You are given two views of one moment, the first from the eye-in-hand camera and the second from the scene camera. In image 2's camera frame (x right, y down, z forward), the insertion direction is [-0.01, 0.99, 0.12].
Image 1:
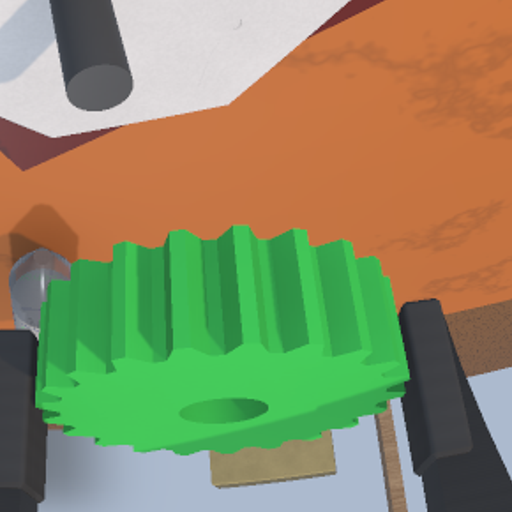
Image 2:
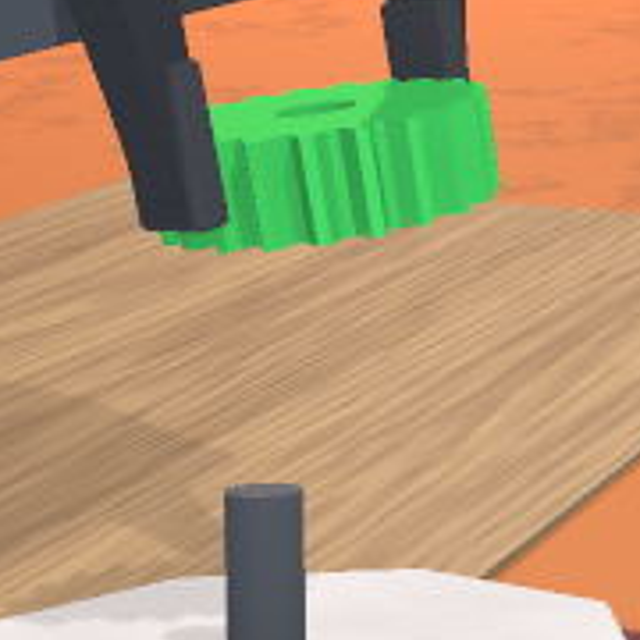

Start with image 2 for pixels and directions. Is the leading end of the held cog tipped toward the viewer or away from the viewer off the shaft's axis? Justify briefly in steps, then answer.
If it were straight, the held cog would be seen about 87° from end-on
It's seen about 79° from end-on
Its tail end leans 87 - 79 = 8° toward the viewer, so its leading end points away from the viewer
Final answer: Away
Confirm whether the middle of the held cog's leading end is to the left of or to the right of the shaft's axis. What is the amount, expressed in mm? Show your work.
Leading end at (332, 209), shaft at (263, 489)
Gap along the axis ≈ 34.6 mm
Pushed straight on, it lands at (336, 485)
Its miss has a component of 73.5 px to the right
Scale that way ≈ 8.25 px/mm
Offset = 73.5 / 8.25 = 8.9 mm
Final answer: 8.9 mm right
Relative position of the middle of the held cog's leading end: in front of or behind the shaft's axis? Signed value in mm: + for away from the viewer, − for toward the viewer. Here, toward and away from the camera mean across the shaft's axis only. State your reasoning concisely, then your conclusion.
Image 2: leading end at (332, 209), shaft at (263, 489)
Image 1: leading end at (217, 313), shaft at (100, 88)
Let g be the gap along the axis, d the offset away from image 2's camera, and s the offset to the right in image 2
s ≈ 8.9 mm
In image 2 it looks 34.3 mm out along the axis: 0.98 g + 0.18 d = 34.3
In image 1 it looks 7.0 mm across the axis (right is positive): 0.73 d + 0.68 s = 7.0
Solving: g = 34.8 mm, d = 1.3 mm
Final answer: 1.3
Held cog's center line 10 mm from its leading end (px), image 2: (318, 129)
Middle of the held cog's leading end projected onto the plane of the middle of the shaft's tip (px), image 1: (152, 102)
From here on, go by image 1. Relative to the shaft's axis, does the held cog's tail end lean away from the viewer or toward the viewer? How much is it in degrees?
1° toward
